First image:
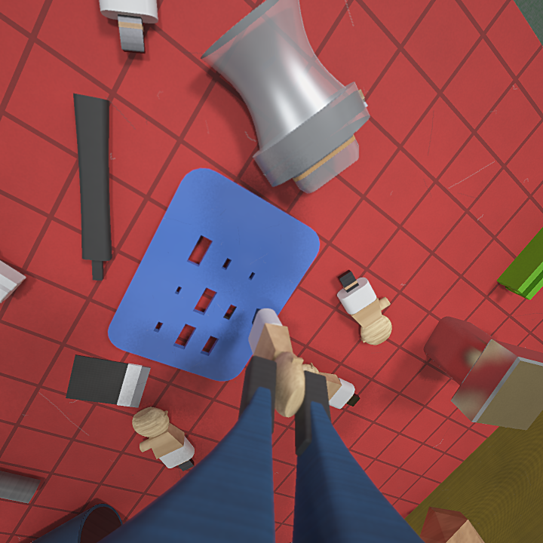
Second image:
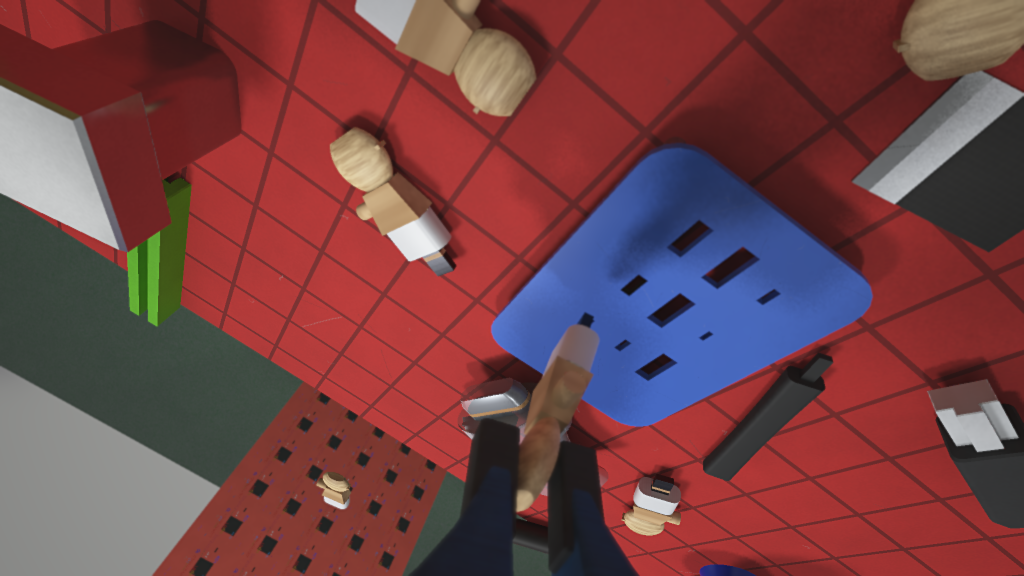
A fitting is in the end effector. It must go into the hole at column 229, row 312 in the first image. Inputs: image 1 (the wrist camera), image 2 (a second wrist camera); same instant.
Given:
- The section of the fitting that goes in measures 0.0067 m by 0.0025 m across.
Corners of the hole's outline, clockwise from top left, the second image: [619, 289], [638, 274], [648, 280], [629, 296]

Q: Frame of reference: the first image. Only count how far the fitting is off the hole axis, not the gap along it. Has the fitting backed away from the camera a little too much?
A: No

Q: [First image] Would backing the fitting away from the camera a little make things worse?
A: No
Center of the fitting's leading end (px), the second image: [584, 321]
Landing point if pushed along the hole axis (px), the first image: [252, 301]
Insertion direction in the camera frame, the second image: [0.30, -0.63, 0.71]
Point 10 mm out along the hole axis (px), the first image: [231, 324]
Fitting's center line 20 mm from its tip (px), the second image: [561, 384]
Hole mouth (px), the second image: [633, 285]
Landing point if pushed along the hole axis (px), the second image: [592, 290]
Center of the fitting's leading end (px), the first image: [256, 315]
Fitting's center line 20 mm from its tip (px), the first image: [269, 344]
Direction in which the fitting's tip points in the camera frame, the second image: [0.35, -0.62, 0.70]
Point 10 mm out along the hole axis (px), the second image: [629, 312]

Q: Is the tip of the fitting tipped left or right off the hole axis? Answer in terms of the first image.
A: Left

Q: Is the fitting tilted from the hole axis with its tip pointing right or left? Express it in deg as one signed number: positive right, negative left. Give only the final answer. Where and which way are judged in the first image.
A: -3

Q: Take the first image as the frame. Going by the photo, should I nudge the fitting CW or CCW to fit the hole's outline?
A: Nudge it 12° CW.

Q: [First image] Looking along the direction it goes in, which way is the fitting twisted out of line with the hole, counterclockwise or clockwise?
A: It's twisted 12° counterclockwise out of line.

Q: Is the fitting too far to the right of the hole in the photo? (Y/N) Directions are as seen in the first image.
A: Y
